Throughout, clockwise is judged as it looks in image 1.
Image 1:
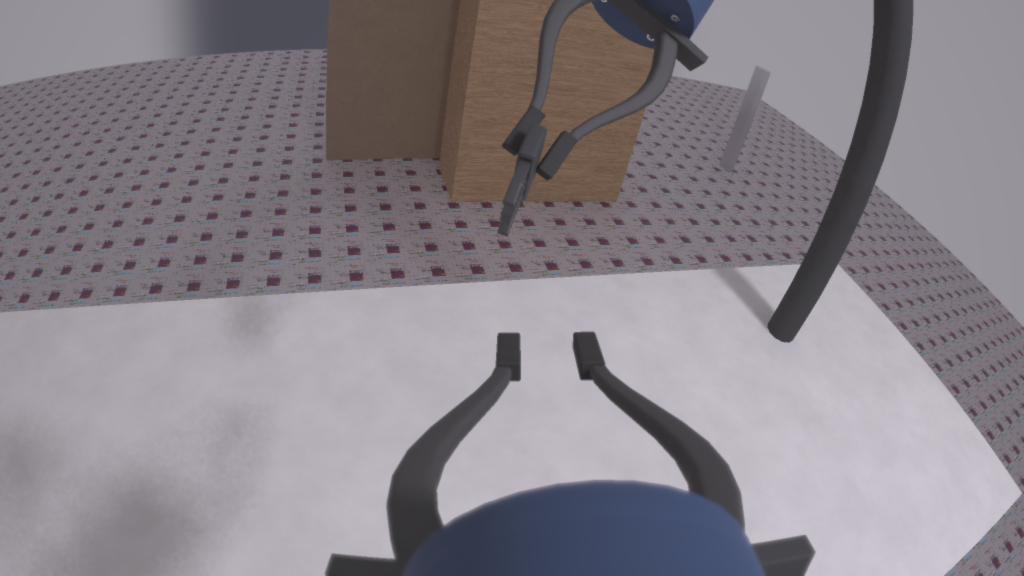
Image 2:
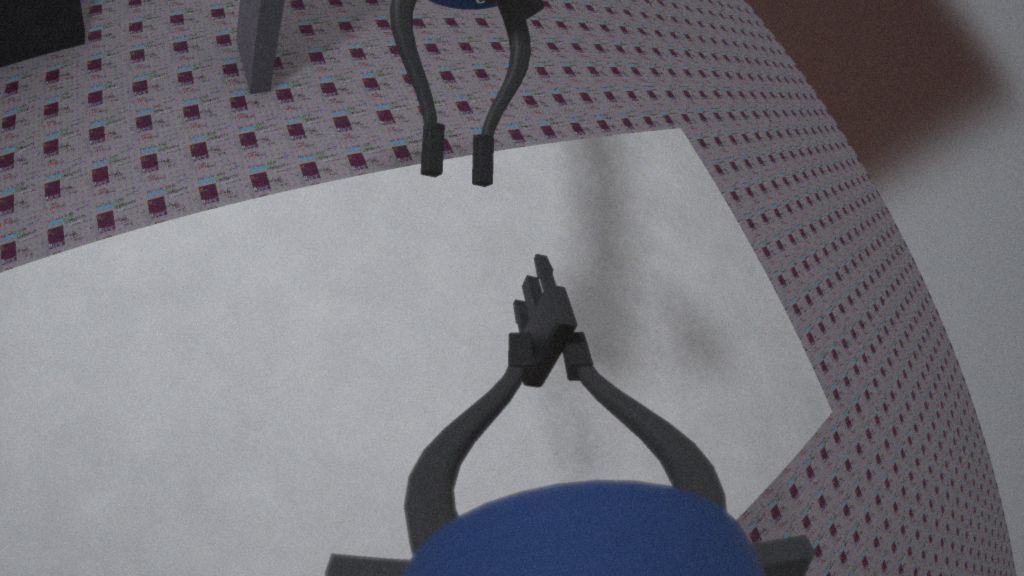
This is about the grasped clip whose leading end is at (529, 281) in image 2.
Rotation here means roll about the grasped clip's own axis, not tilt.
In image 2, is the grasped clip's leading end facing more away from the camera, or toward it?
Away

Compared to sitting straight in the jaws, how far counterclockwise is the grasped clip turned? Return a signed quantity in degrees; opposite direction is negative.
20.3
